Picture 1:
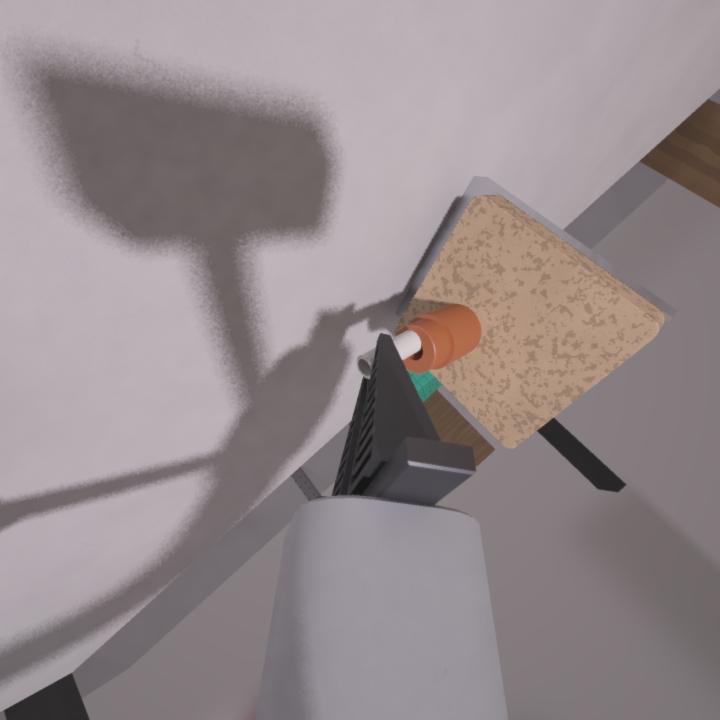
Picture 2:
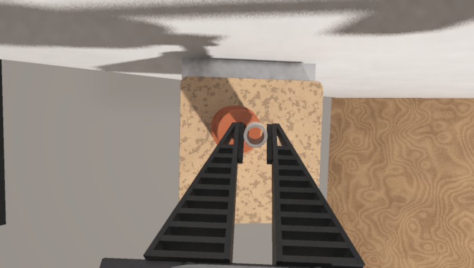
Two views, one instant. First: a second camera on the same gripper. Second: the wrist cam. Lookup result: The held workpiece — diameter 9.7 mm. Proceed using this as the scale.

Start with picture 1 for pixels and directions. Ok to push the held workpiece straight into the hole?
Not yet. Swing the held workpiece's back end 3.8° toward the top of the picture and 8.1° toward the viewer, pivoting on its tip. Shift the held workpiece 3.6 mm toward the bottom of the picture and 6.1 mm away from the viewer. Then push it straight in.
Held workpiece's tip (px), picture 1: (412, 341)
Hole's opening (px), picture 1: (413, 349)
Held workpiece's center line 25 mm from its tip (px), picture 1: (368, 365)
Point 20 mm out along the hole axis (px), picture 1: (384, 363)
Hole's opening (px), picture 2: (239, 131)
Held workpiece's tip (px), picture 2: (255, 131)
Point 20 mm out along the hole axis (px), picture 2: (244, 134)
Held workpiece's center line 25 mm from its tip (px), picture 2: (255, 135)
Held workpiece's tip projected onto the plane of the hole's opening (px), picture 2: (253, 130)
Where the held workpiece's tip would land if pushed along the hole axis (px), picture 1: (420, 337)
